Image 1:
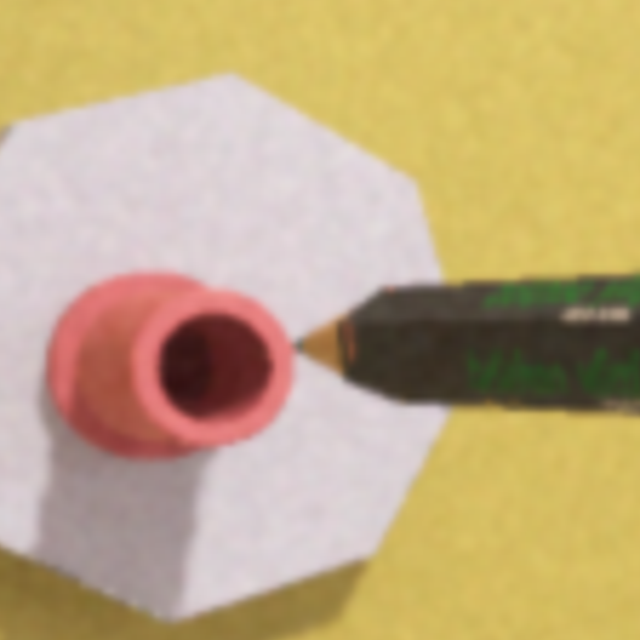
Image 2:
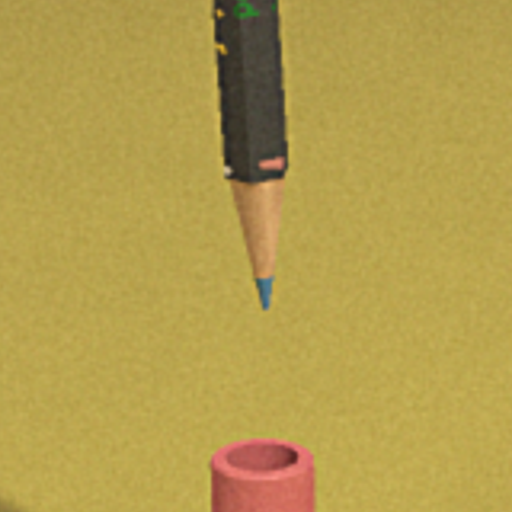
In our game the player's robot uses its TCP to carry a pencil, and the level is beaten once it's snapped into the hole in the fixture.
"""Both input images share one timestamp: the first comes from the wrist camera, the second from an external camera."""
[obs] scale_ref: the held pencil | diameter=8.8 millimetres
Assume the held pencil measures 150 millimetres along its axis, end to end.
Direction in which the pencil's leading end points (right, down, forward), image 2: [0.05, 0.93, 0.36]
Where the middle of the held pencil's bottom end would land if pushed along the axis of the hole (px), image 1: [223, 345]
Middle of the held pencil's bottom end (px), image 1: [296, 345]
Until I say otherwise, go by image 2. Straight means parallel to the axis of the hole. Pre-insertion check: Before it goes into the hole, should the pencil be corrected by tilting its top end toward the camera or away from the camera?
Its top end should be tilted 2.6° away from the camera.
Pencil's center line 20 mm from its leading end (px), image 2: [256, 165]
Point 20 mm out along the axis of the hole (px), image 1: [281, 369]
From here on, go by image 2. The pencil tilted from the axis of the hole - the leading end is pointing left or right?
Right
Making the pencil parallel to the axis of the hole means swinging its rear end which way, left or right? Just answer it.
Right
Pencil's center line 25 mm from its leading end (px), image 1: [422, 345]
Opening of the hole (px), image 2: [262, 457]
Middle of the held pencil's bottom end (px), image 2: [265, 308]
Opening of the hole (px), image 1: [215, 367]
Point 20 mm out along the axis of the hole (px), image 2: [260, 315]
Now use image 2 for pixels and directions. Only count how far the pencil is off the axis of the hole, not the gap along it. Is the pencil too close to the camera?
Yes.
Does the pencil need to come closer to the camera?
No.
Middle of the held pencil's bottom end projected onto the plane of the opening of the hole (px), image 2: [268, 462]
